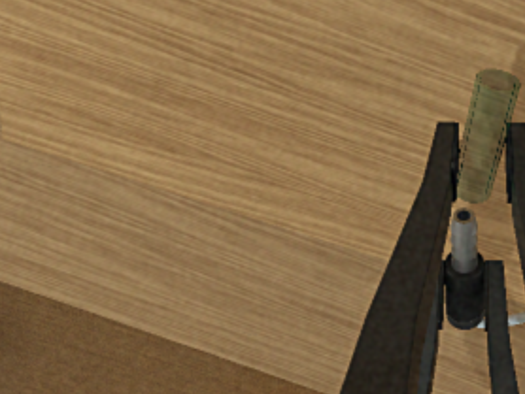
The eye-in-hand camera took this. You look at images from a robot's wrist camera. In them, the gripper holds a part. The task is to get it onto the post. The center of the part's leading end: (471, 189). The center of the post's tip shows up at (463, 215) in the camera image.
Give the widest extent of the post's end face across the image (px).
22
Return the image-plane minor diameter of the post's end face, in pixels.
16
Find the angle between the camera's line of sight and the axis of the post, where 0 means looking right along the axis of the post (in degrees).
44
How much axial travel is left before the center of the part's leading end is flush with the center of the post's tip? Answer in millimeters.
13.2 mm
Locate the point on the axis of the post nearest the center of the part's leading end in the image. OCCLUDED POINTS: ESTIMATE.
(463, 189)
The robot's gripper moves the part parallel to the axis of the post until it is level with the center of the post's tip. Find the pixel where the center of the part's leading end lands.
(471, 215)
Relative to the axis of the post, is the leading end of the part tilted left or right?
left
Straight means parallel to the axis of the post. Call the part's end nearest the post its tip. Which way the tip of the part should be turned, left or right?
It should be turned to the right.
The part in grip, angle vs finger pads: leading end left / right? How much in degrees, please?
10 degrees left
